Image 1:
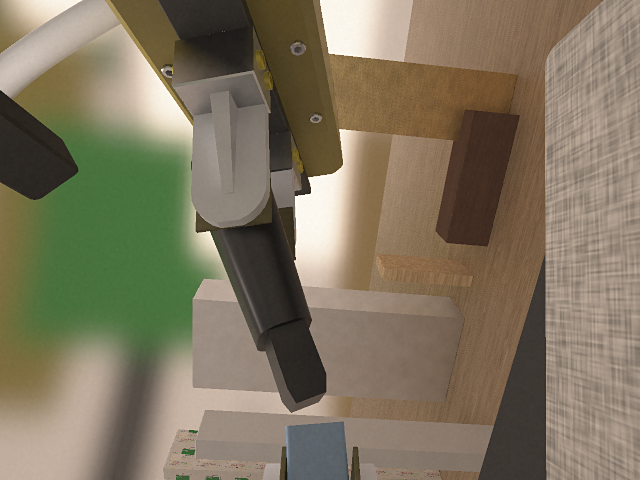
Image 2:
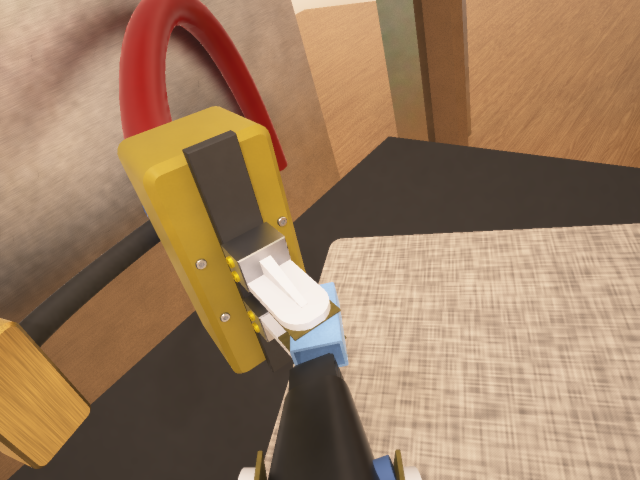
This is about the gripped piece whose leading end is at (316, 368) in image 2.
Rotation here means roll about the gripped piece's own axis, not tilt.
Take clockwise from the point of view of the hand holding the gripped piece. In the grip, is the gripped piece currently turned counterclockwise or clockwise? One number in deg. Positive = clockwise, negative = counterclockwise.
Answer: -20

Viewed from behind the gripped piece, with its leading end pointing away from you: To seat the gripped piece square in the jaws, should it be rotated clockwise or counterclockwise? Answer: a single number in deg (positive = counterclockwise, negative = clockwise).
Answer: -20

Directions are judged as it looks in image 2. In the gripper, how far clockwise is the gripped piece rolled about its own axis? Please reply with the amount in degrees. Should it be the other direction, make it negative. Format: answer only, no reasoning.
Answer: -20

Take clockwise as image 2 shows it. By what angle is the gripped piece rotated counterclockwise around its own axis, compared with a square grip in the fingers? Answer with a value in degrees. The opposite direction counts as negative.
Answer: +20

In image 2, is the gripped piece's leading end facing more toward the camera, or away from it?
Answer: Away
